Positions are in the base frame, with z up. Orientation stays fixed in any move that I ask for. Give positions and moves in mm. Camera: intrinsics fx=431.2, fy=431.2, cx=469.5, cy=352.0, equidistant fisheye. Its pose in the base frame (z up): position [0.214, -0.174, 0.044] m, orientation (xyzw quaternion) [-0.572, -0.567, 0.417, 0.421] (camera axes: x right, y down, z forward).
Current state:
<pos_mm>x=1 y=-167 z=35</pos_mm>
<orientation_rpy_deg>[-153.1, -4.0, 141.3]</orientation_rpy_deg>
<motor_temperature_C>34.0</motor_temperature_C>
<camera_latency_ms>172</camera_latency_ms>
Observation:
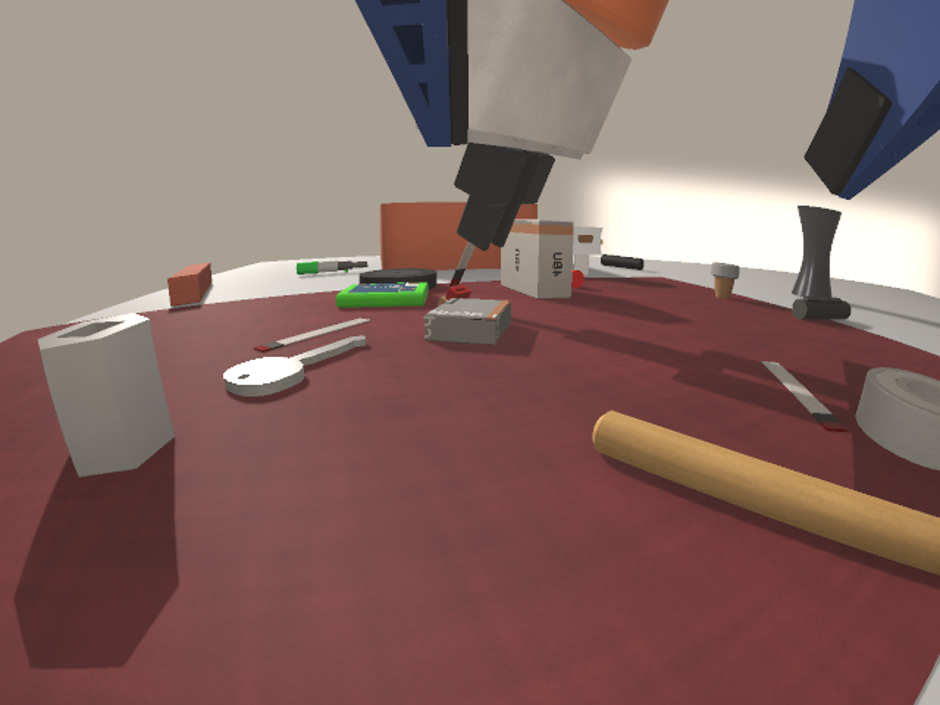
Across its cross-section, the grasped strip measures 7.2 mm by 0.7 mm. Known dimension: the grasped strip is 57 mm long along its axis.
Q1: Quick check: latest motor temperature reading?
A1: 34.0 C
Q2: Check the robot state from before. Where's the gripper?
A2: x=1 y=-167 z=35
